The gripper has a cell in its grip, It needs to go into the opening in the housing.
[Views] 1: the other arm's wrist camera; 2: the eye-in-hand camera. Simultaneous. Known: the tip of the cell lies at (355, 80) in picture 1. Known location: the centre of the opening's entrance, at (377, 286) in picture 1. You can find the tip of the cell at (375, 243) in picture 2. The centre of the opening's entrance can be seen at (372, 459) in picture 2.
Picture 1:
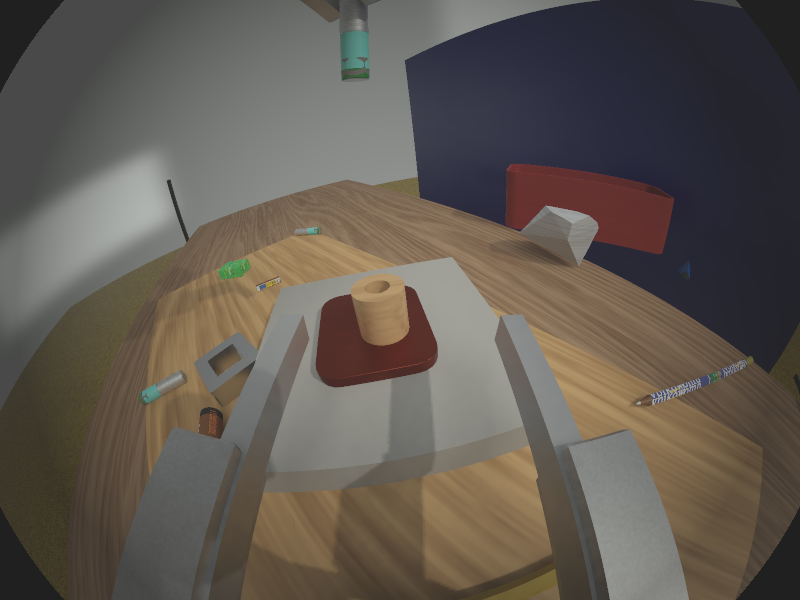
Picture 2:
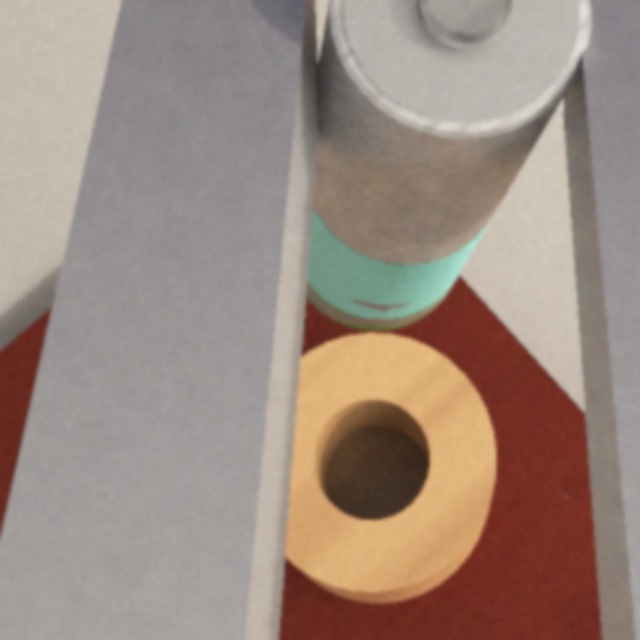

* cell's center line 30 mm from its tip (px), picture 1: (353, 12)
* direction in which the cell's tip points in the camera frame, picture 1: [0.02, 0.80, 0.60]
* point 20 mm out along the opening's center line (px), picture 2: (365, 435)
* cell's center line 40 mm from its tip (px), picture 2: (450, 38)
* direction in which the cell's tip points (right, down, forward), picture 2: [-0.10, 0.41, 0.91]
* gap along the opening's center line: 89.9 mm
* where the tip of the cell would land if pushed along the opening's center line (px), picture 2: (401, 430)
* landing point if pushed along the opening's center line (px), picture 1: (385, 285)
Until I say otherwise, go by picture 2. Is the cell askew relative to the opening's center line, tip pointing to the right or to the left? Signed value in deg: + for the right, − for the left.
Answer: -6.3
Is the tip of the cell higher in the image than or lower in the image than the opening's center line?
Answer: higher
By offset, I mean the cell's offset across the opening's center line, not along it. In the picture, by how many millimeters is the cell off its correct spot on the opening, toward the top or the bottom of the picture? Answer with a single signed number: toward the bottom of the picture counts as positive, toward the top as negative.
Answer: -2.8 mm
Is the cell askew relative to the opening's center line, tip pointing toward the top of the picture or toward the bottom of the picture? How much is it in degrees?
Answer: 0.0°
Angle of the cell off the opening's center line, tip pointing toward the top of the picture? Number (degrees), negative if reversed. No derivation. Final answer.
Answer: 0.0
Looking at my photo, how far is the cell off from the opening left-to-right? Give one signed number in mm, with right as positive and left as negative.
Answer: +3.0 mm
